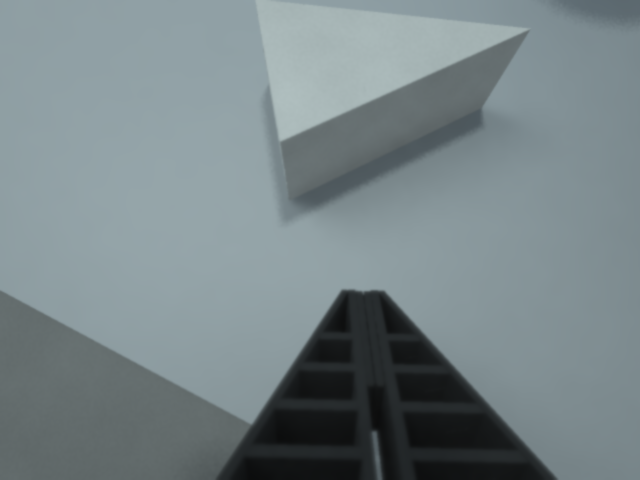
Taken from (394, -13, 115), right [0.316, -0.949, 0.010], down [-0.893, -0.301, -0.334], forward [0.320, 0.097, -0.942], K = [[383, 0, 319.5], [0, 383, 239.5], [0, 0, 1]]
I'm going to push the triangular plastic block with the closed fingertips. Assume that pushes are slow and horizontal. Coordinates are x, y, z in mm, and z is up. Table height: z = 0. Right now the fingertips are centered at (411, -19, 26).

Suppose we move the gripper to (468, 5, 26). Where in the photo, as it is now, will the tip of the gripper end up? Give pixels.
(336, 93)

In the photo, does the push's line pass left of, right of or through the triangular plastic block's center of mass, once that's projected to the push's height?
Left of it

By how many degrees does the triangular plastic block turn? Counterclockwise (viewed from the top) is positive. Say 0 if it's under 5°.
-22
